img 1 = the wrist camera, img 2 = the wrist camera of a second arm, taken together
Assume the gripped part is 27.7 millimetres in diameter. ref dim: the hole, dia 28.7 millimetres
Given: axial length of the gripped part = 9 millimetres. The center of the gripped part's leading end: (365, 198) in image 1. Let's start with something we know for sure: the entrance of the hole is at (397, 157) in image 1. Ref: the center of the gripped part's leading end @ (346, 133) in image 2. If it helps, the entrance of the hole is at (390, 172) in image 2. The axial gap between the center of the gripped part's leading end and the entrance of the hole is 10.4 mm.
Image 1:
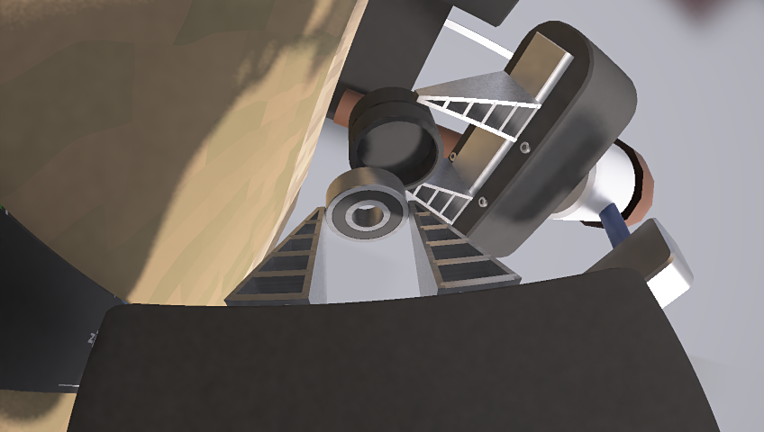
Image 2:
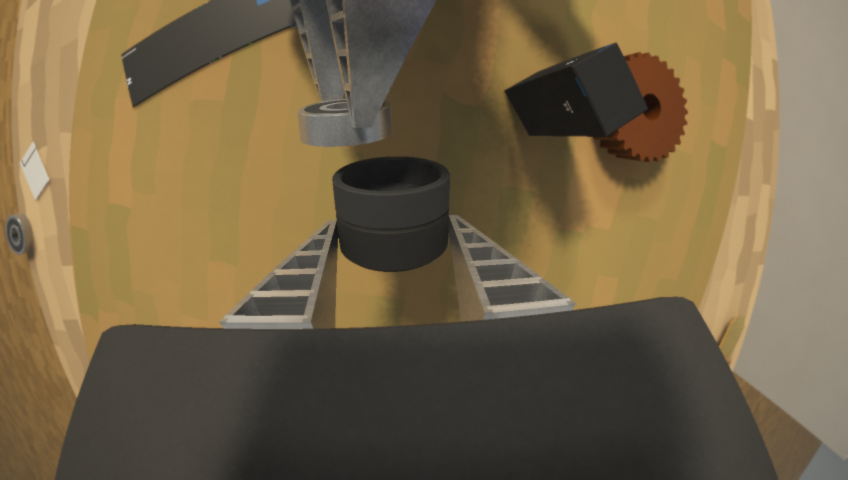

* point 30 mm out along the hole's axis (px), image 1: (408, 219)
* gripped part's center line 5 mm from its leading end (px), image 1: (366, 208)
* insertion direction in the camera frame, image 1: [-0.09, -0.72, 0.69]
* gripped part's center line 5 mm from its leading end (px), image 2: (345, 117)
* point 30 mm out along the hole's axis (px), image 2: (388, 67)
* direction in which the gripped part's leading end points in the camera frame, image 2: [-0.01, 0.87, 0.49]
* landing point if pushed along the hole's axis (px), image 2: (348, 166)
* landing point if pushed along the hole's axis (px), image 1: (364, 179)
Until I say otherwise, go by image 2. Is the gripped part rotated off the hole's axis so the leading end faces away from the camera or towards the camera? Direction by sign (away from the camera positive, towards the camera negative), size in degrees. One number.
2
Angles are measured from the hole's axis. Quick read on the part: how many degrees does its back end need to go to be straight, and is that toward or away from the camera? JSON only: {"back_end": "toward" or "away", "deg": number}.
{"back_end": "away", "deg": 2}
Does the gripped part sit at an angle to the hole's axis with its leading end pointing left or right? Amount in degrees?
0°
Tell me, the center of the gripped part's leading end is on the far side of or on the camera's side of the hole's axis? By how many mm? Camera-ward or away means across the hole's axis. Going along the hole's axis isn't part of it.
8 mm to the far side
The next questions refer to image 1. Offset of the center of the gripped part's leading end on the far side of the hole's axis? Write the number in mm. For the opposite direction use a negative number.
8
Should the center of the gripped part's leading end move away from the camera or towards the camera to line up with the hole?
towards
